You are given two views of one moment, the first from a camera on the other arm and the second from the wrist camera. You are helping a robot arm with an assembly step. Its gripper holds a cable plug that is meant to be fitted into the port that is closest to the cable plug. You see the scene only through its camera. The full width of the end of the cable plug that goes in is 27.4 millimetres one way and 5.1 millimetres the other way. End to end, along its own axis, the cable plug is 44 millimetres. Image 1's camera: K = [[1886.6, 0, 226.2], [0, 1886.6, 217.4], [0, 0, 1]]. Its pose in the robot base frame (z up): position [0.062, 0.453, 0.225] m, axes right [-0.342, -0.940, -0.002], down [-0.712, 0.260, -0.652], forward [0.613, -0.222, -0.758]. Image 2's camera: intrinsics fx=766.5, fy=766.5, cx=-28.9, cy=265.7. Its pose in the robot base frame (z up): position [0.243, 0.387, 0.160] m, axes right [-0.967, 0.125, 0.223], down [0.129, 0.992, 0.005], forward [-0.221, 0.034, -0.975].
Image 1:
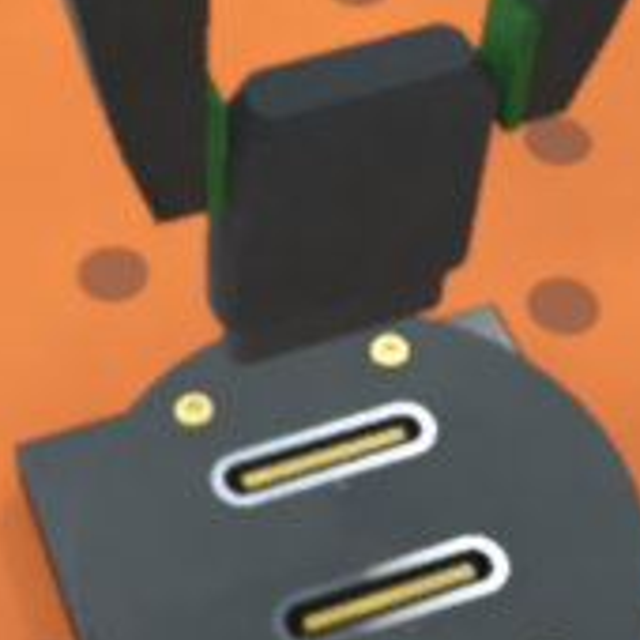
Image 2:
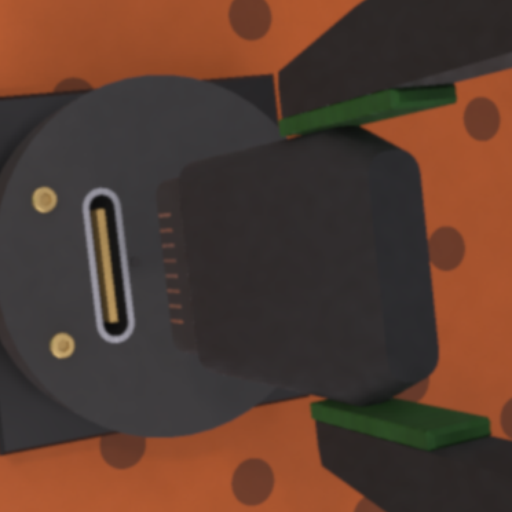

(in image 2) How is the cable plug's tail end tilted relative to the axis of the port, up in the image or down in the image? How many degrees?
0°
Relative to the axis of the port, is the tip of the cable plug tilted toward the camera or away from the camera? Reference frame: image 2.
Toward
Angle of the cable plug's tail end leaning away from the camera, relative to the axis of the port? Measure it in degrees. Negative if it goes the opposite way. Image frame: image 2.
+3
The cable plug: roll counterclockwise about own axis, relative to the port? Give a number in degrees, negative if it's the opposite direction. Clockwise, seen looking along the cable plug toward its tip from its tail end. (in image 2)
0
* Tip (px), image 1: (333, 321)
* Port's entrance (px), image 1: (324, 453)
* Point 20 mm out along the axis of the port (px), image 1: (330, 360)
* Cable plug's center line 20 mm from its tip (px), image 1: (344, 216)
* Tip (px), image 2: (177, 266)
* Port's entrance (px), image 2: (108, 265)
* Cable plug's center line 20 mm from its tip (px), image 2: (258, 266)
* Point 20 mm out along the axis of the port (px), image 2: (156, 266)
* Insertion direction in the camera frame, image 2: [-0.22, -0.01, 0.97]
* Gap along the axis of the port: 27.6 mm
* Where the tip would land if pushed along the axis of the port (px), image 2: (108, 265)
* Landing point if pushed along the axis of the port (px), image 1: (324, 452)
